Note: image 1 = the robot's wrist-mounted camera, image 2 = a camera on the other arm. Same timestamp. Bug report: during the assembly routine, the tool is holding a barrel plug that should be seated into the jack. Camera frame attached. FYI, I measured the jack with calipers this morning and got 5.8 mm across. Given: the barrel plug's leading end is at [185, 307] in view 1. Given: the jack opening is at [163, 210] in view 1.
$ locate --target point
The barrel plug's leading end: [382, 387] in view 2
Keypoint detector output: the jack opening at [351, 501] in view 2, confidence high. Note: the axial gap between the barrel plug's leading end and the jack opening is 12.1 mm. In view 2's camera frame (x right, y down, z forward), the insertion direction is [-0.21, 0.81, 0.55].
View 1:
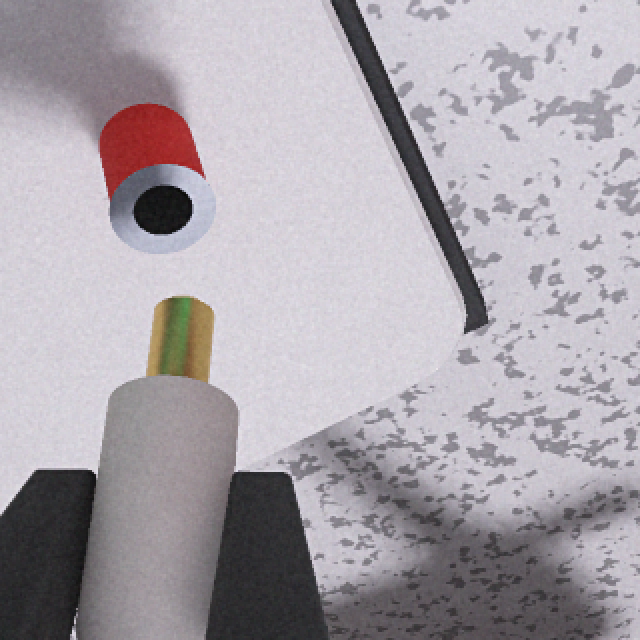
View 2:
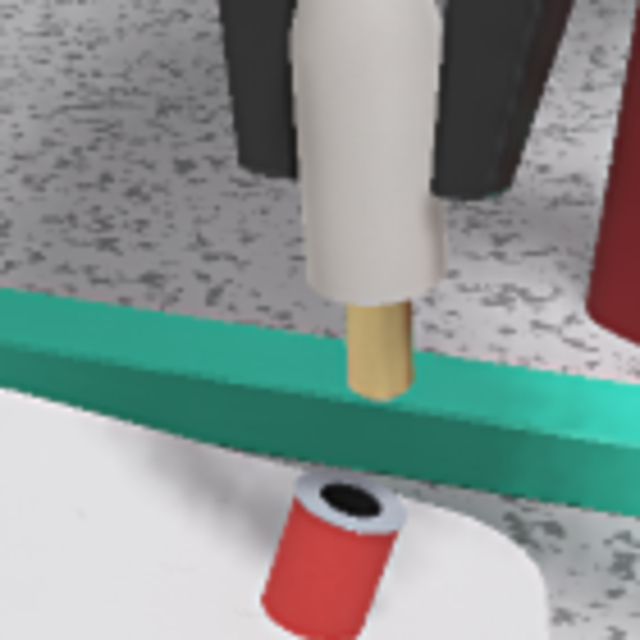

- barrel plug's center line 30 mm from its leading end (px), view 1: [150, 621]
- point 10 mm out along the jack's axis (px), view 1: [179, 272]
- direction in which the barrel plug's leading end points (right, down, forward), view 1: [0.01, -0.84, 0.54]
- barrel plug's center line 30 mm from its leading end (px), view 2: [365, 43]
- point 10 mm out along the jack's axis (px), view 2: [385, 401]
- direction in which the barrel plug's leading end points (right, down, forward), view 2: [0.14, 0.78, 0.61]
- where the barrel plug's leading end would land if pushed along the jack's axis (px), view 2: [339, 510]
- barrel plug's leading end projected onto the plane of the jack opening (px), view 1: [165, 230]
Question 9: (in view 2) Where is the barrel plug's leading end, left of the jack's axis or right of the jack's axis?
left
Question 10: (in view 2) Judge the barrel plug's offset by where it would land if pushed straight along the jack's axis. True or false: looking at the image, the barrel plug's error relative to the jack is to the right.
False
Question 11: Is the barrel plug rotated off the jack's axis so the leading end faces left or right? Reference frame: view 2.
right
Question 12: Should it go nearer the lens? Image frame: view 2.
No
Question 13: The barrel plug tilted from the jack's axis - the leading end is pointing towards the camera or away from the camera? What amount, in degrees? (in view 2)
away, 10 degrees
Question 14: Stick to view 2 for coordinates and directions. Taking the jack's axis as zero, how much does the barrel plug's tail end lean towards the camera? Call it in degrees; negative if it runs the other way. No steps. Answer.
+10
